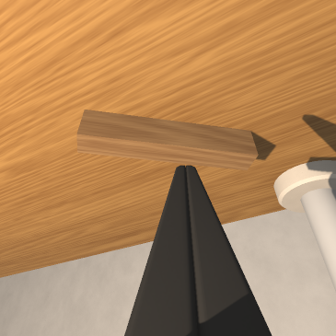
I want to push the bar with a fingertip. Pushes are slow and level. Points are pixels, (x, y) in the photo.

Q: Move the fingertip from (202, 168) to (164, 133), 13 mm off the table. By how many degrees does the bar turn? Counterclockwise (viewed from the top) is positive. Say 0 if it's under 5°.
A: 10
